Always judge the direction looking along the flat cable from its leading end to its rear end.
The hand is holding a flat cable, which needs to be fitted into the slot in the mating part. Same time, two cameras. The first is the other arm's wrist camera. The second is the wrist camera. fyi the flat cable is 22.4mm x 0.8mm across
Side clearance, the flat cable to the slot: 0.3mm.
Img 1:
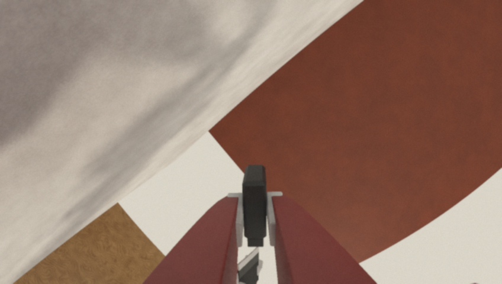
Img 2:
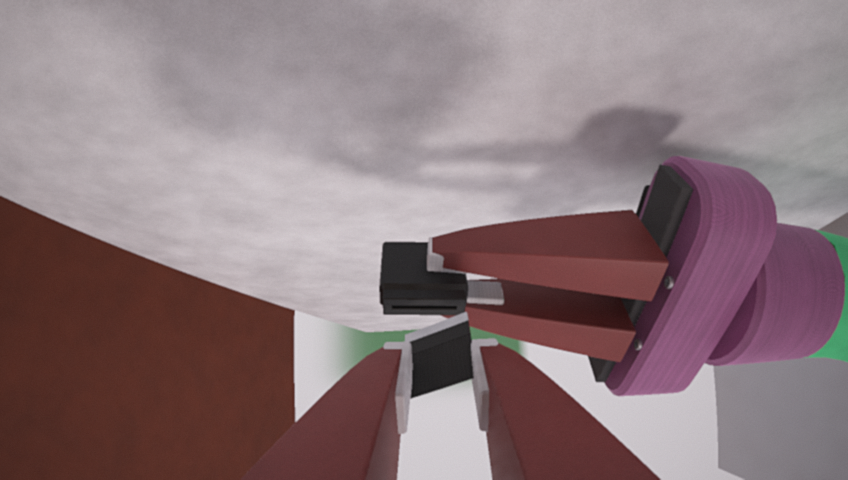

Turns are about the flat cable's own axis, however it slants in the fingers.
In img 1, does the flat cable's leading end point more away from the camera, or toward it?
Toward
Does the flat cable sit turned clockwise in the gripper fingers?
Yes
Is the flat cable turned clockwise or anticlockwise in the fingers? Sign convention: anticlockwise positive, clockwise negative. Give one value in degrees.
-23
